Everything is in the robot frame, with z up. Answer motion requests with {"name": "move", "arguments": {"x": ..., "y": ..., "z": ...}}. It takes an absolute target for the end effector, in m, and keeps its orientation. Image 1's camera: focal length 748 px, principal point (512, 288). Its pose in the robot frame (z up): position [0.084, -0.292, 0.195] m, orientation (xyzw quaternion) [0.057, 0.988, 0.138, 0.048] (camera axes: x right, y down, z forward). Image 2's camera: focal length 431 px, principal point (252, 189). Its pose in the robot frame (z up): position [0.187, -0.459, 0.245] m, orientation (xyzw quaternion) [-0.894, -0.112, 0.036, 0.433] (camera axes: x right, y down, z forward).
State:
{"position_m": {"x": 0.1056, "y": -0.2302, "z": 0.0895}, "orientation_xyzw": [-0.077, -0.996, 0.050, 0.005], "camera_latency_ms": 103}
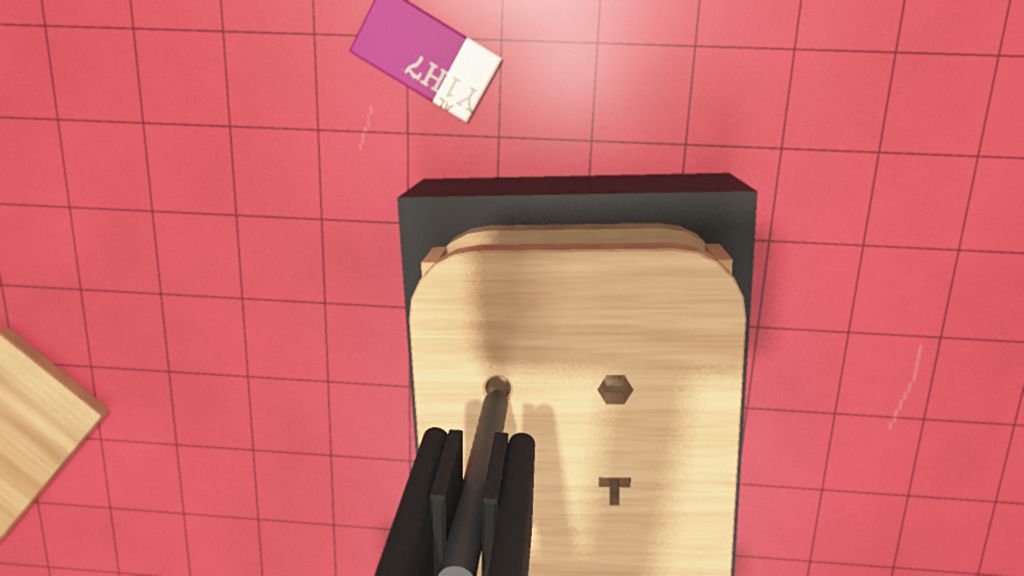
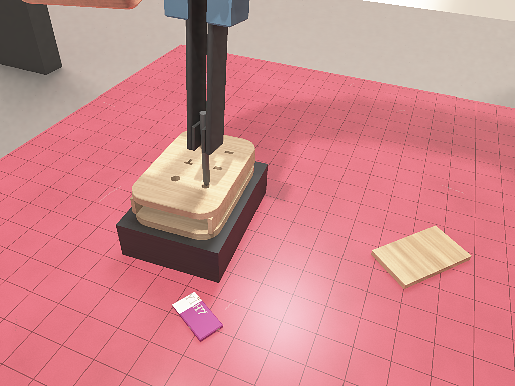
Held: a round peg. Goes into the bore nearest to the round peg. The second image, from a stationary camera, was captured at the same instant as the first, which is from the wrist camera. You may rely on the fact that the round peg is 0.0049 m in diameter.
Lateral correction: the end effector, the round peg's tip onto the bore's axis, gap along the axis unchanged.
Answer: {"name": "move", "arguments": {"x": 0.1053, "y": -0.2317, "z": 0.0895}}
